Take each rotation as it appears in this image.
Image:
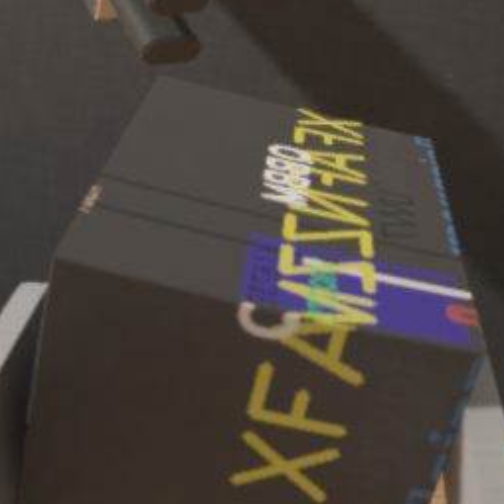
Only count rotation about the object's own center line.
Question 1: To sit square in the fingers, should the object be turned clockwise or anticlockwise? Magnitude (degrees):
anticlockwise, 14°
